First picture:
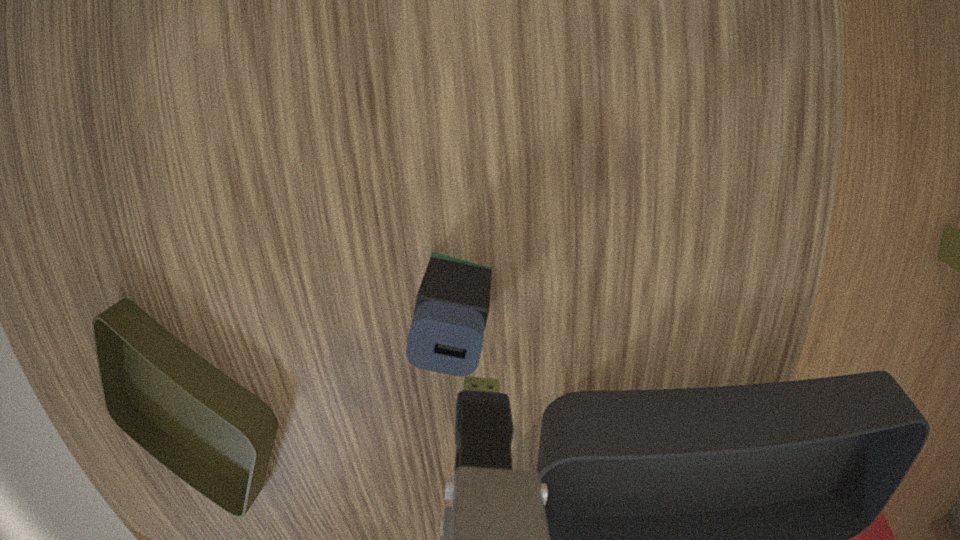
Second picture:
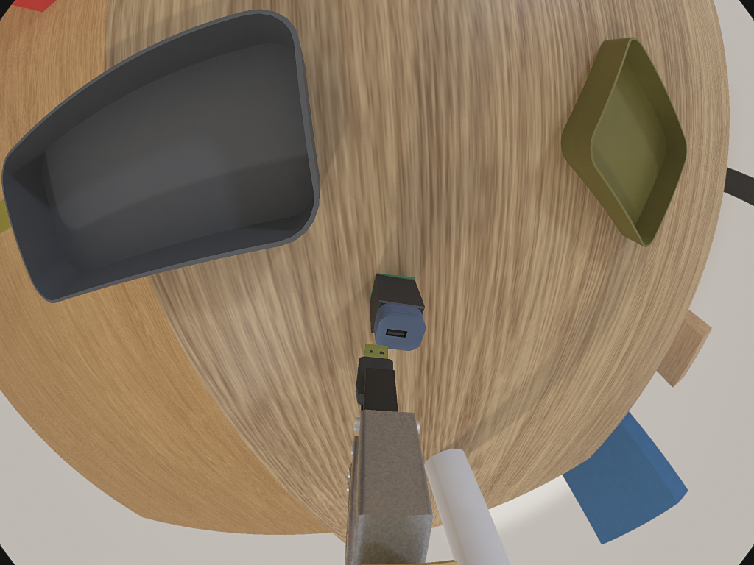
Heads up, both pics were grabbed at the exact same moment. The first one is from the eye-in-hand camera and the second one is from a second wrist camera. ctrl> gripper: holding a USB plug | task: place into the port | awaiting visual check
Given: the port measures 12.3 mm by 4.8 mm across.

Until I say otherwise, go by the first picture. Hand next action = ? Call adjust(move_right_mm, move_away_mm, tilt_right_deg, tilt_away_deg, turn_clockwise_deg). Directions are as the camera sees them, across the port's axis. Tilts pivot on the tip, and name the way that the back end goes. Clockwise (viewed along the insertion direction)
adjust(-12.6, -0.8, -4, 5, 4)

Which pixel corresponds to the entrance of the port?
[450, 351]

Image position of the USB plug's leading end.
[480, 382]

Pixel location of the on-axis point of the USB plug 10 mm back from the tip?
[481, 399]

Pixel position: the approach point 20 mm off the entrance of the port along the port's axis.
[443, 385]

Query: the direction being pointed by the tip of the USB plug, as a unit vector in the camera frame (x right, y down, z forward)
[-0.03, -0.35, 0.93]

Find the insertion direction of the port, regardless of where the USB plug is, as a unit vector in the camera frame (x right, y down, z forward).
[0.05, -0.43, 0.90]

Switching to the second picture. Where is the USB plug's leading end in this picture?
[376, 347]

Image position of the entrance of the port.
[396, 333]

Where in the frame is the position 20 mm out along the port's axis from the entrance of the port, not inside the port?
[400, 355]

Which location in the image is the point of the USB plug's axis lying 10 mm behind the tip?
[375, 361]

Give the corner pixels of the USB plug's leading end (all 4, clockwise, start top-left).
[365, 343], [388, 345], [386, 351], [364, 349]

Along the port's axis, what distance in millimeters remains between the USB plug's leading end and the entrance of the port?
14.9 mm

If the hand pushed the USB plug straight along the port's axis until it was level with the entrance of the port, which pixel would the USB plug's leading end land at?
[375, 330]

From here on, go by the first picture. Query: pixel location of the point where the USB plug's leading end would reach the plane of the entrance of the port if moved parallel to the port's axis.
[482, 357]

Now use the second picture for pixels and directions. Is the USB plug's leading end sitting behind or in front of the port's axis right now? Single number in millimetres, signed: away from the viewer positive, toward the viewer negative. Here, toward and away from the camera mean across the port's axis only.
-3.6

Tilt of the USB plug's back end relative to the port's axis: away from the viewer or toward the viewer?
Away

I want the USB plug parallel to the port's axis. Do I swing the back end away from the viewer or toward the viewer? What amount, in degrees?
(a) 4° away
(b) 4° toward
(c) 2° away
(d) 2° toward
b
